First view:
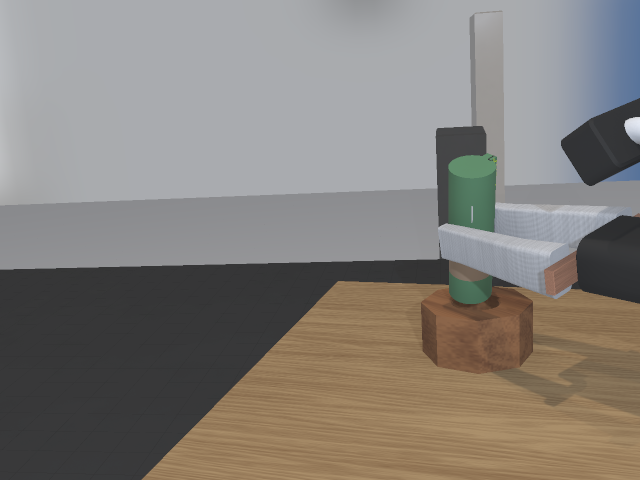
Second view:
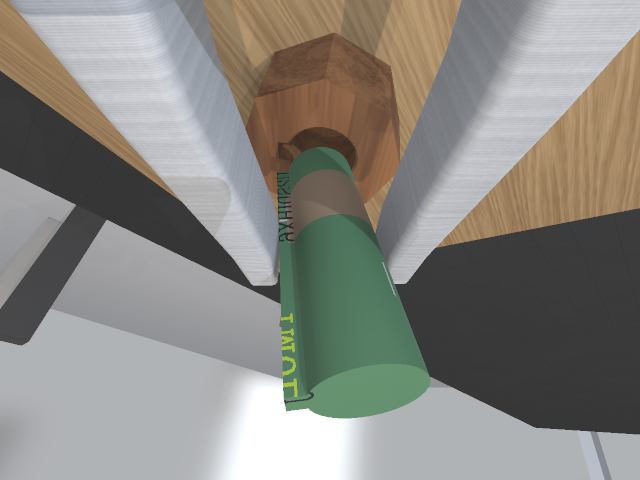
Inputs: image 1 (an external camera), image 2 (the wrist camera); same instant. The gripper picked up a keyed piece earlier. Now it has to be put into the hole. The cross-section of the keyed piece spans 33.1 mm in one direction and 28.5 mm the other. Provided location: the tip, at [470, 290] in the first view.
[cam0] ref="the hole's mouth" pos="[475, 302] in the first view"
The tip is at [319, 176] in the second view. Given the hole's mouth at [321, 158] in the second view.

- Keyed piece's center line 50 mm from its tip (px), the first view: [471, 229]
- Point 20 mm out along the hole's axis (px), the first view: [475, 273]
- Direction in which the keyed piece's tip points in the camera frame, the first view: [0.10, 0.82, 0.56]
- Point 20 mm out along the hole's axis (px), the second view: [315, 190]
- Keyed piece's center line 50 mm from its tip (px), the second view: [336, 252]
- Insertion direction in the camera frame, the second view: [0.13, -0.83, 0.55]
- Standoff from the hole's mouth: 7.0 mm
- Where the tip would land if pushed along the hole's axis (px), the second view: [321, 165]
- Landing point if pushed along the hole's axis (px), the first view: [470, 300]

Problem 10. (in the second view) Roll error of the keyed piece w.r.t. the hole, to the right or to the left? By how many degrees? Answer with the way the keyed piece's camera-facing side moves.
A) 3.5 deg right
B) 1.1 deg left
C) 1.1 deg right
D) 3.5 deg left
D

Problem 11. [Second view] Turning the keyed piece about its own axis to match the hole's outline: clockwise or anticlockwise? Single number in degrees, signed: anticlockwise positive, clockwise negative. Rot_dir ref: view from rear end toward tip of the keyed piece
-3.5

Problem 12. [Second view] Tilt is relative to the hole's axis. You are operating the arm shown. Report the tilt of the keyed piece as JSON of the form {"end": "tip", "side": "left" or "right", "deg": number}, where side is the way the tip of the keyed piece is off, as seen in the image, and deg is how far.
{"end": "tip", "side": "left", "deg": 11.7}

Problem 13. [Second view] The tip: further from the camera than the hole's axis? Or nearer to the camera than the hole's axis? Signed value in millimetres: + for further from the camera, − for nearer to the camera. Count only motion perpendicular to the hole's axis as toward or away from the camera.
4.7

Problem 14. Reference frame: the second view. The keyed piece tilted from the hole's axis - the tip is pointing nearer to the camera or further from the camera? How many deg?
Further, 16.4 deg

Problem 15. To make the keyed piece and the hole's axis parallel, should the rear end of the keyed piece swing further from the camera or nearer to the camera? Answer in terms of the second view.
Further
